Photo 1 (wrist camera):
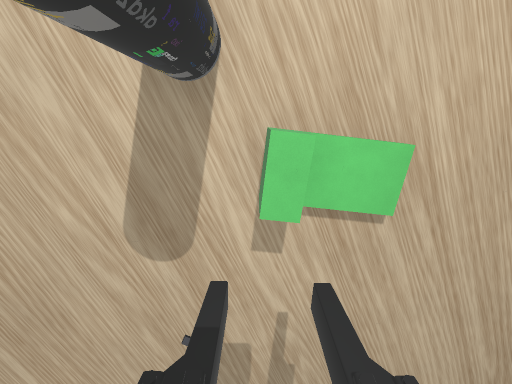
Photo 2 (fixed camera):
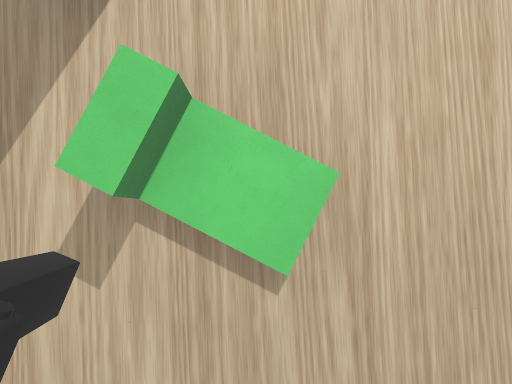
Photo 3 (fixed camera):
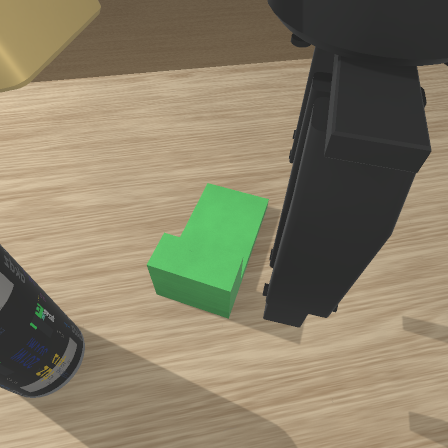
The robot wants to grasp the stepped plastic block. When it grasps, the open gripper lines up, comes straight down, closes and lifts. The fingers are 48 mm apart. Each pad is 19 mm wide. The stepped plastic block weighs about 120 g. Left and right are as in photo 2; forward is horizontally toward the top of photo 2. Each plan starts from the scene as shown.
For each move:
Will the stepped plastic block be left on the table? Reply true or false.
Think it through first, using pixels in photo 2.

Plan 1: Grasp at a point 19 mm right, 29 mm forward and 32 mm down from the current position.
Open fingertips: (26, 148) and (134, 191)
Their height above the table: 51 mm
Way in: clear.
Between the pads: nothing. They close 4 mm short of it.
Answer: true

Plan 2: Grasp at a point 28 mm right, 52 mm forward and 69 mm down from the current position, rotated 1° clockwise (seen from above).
Open fingertips: (90, 114) and (176, 150)
Their height above the table: 14 mm
Way in: clear.
The fingers overlap it by 32 mm from their tips.
Width at the pads: 28 mm
Once gripped, the pads press on it head-on.
Weight: about 120 g
Center of mass: (183, 156), 25 mm horizontally from the middle of where it's gripped
The pads can hold that.
Answer: false

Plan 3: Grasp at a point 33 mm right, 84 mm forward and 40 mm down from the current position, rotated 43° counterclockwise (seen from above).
Open fingertips: (72, 66) and (175, 27)
Their height above the table: 43 mm
Way in: clear.
The fingers overlap it by 3 mm from their tips.
They meet a corner or a slope.
That's too steep for friction to hold.
Answer: true

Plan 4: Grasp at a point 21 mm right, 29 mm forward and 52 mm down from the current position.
Open fingertips: (57, 154) and (152, 193)
Their height above the table: 31 mm
Way in: clear.
The fingers overlap it by 16 mm from their tips.
Width at the pads: 28 mm
Once gripped, the pads press on it head-on.
Weight: about 120 g
Center of mass: (183, 156), 35 mm horizontally from the middle of where it's gripped
The pads can hold that.
Answer: false

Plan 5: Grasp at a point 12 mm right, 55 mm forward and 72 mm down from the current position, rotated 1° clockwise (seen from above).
Open fingertips: (62, 111) and (146, 147)
Their height above the table: 11 mm
Way in: a finger hits the stepped plastic block at (132, 114).
Answer: true
